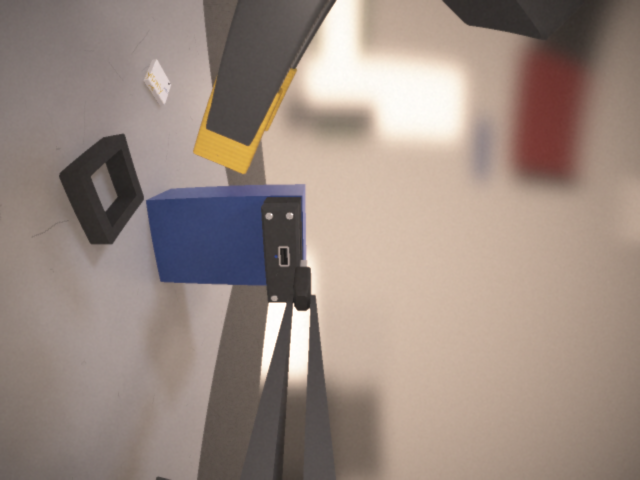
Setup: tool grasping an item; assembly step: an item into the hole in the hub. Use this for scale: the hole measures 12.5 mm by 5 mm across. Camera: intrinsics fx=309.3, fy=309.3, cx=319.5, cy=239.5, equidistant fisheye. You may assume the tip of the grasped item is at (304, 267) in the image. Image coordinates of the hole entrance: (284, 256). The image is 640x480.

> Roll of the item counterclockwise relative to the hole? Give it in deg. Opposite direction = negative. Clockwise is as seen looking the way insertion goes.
0
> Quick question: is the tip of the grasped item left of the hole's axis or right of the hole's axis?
right
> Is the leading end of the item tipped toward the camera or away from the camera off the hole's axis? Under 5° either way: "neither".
toward
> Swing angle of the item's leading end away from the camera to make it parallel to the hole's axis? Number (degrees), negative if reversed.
8
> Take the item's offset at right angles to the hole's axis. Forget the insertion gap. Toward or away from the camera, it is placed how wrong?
Too far away from the camera
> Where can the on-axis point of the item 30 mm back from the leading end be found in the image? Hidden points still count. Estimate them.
(302, 296)
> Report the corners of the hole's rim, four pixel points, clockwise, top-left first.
(279, 247), (287, 247), (288, 264), (280, 264)
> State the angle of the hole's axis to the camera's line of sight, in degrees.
24°
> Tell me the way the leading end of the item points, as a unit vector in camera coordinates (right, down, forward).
[0.00, -0.47, 0.88]
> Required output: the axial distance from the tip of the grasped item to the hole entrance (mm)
7.0 mm
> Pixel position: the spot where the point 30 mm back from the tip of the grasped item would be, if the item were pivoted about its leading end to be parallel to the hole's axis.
(302, 289)
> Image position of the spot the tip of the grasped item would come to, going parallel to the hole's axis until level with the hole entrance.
(304, 263)
